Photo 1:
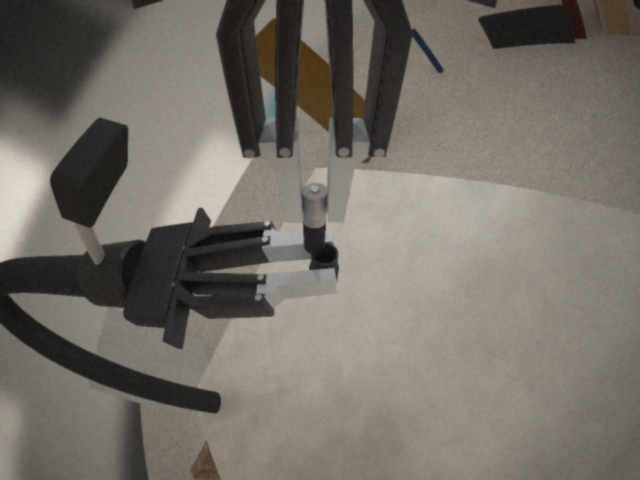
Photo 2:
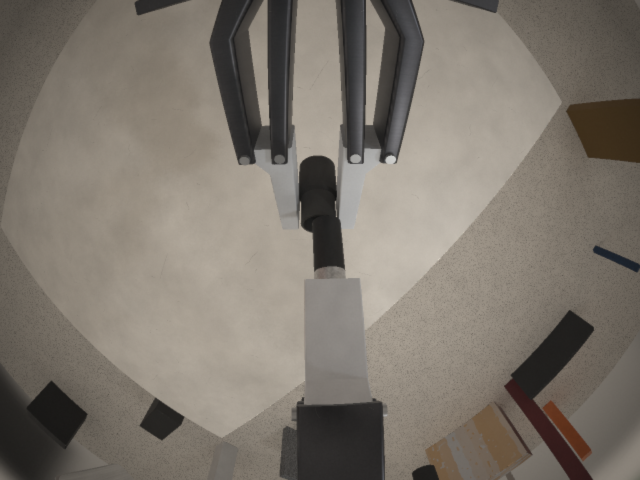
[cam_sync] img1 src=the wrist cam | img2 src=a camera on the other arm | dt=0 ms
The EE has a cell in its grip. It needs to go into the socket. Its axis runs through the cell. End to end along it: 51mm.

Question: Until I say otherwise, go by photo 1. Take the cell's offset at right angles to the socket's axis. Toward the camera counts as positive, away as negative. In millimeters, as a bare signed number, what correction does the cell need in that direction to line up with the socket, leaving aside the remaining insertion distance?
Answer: 3.6
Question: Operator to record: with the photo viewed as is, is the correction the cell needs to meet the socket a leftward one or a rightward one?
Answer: Rightward
